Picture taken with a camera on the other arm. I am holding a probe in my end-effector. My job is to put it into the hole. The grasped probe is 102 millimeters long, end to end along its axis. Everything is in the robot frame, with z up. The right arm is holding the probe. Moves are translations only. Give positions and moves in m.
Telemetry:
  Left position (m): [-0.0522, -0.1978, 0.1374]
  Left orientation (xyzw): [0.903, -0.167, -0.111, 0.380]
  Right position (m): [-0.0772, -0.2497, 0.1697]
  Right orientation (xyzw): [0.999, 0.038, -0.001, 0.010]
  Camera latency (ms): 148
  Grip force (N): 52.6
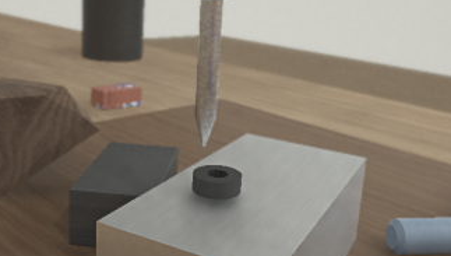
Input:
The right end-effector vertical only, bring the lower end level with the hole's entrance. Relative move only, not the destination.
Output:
[0.0000, 0.0000, -0.0104]
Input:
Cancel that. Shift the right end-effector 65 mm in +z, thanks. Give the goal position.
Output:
[-0.0772, -0.2497, 0.2347]
